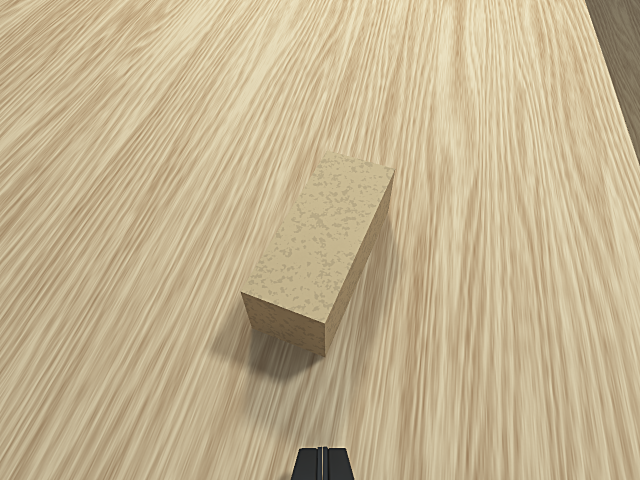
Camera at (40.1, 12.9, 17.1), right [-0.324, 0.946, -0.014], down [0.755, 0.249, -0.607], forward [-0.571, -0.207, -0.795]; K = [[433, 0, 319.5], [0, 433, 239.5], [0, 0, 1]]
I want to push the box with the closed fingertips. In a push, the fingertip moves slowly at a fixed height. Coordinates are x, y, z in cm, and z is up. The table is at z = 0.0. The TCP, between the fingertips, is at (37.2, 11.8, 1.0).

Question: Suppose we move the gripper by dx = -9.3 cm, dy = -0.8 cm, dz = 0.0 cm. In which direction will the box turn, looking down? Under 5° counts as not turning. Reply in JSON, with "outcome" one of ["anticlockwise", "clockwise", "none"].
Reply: {"outcome": "none"}

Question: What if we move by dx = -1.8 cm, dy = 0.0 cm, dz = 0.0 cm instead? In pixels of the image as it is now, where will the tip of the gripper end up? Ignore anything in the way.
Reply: (338, 407)

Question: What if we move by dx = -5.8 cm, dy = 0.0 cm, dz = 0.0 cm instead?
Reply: (367, 313)
